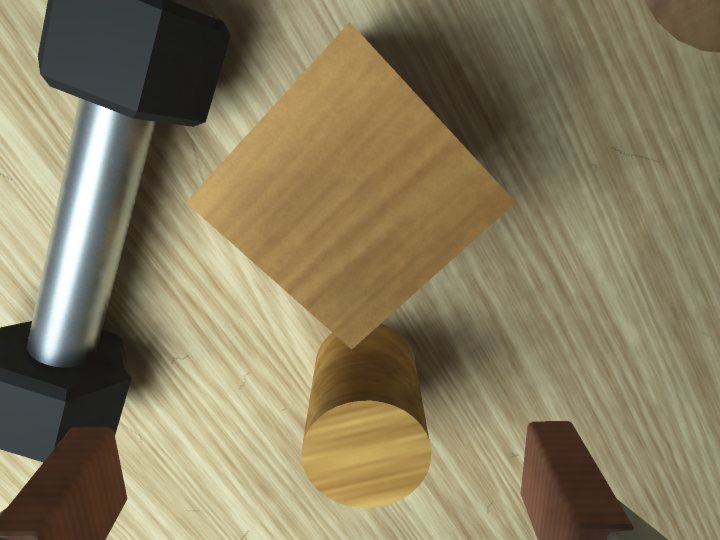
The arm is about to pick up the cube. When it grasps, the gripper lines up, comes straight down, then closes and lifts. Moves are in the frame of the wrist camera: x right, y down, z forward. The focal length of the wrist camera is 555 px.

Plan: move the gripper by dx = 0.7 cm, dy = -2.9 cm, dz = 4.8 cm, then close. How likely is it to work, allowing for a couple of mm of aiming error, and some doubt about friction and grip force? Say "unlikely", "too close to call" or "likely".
unlikely
